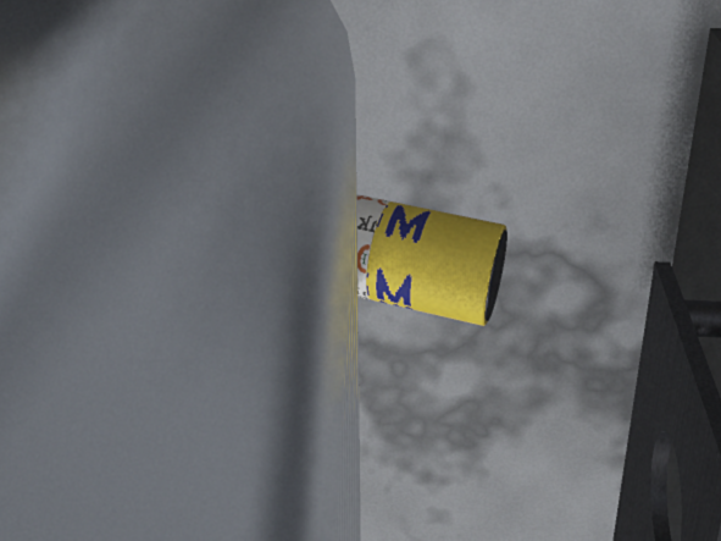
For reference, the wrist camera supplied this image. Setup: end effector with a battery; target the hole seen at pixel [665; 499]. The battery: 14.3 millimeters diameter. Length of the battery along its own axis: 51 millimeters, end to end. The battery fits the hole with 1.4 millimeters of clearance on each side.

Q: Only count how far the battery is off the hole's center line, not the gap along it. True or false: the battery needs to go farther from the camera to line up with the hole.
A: False
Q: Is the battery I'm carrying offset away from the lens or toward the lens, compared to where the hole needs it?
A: It's offset away from the lens.
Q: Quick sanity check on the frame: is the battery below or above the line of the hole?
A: Above
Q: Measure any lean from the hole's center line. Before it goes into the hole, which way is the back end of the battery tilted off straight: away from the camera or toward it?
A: The back end is tilted 8° away from the camera.
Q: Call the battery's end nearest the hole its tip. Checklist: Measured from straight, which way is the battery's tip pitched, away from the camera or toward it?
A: The tip is pitched 8° toward the camera.
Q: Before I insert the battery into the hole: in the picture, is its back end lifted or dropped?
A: Lifted
